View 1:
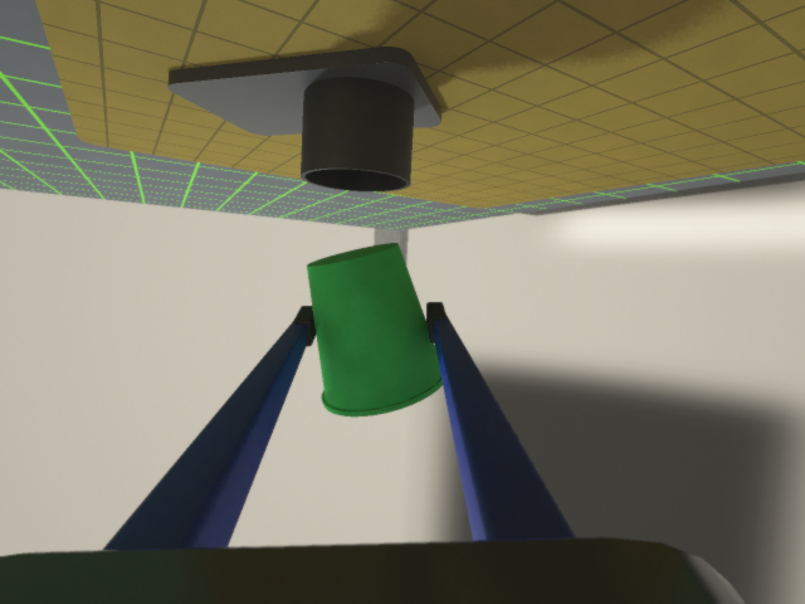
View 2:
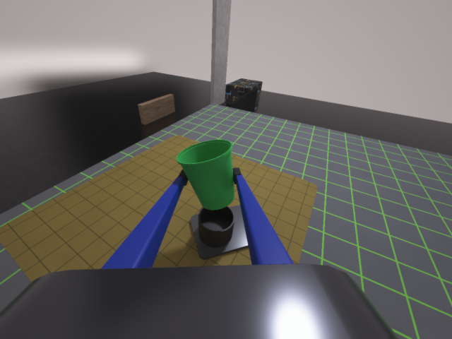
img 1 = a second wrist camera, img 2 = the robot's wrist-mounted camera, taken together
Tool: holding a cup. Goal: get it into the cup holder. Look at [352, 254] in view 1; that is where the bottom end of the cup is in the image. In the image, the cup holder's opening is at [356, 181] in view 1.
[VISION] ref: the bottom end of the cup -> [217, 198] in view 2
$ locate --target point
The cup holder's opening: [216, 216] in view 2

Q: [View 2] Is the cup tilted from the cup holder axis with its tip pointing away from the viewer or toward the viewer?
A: toward
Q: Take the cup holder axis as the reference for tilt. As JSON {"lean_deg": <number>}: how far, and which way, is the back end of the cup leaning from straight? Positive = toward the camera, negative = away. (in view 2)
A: {"lean_deg": -9.0}
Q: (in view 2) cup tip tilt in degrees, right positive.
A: 16.1
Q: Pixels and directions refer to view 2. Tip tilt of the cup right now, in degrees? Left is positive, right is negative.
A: -16.1°
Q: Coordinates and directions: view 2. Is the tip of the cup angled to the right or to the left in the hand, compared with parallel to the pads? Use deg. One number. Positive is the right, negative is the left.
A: +11.1
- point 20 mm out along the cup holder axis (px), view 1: [353, 234]
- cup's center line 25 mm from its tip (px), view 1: [368, 315]
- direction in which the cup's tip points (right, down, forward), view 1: [-0.22, -0.95, -0.21]
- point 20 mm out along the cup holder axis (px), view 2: [217, 203]
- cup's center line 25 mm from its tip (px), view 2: [212, 177]
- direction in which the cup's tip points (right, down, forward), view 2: [0.22, 0.87, 0.44]
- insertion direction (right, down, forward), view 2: [-0.05, 0.81, 0.59]
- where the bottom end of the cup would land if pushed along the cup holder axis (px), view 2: [216, 215]
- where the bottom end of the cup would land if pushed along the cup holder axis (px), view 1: [356, 182]
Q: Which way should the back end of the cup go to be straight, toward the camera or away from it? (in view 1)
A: Toward the camera, by 8.2°.
